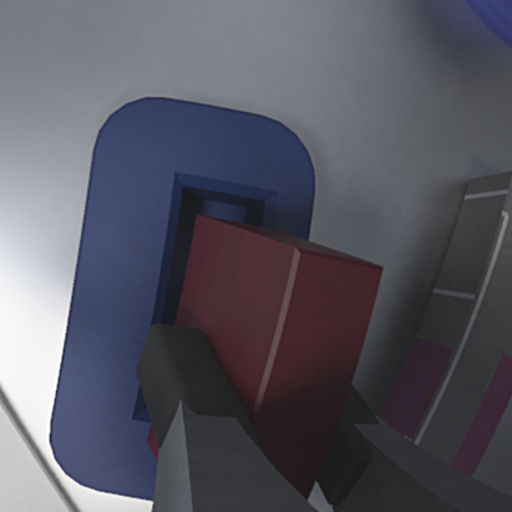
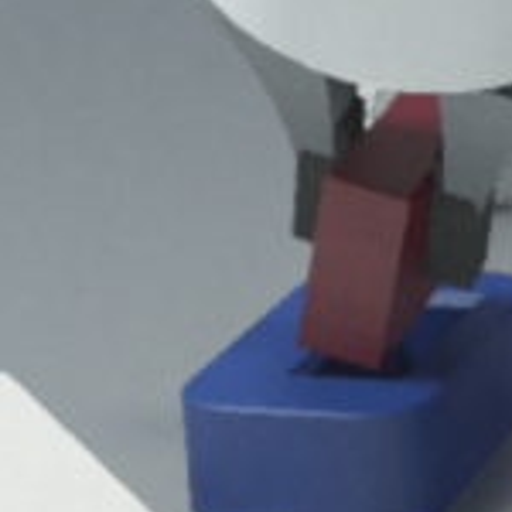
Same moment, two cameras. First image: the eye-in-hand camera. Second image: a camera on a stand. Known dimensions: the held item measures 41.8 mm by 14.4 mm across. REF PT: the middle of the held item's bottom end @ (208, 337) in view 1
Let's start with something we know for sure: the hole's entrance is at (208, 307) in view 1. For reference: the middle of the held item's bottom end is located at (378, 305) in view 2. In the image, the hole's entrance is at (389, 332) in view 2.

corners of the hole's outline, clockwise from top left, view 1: (183, 184), (267, 200), (225, 425), (144, 411)
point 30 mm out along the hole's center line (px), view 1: (241, 329)
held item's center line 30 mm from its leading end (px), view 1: (291, 411)
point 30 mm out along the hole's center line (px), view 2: (378, 163)
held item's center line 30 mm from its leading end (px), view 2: (406, 149)
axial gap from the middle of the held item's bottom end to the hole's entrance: 0.6 cm
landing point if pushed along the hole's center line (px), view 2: (380, 341)
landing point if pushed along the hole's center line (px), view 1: (203, 332)

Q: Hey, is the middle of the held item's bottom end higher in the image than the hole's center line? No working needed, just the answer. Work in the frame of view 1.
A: no

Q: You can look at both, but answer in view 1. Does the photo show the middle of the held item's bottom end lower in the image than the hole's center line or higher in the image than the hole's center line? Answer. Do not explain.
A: lower

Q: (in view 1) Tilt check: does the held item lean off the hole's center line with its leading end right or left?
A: left

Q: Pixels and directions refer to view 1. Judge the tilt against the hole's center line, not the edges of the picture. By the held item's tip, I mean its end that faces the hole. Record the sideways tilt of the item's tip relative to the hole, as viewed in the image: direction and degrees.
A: Left, 14.4°

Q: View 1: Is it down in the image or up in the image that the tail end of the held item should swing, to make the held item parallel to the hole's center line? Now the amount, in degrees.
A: up, 9.8°

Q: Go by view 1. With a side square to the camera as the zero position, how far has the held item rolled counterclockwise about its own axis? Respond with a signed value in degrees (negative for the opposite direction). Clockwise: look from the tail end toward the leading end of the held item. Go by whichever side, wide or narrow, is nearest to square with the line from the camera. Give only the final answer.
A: 29.7

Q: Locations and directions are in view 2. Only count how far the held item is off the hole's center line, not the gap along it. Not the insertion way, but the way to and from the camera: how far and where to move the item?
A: 5 mm farther from the camera

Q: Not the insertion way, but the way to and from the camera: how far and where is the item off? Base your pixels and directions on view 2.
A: 5 mm too close to the camera
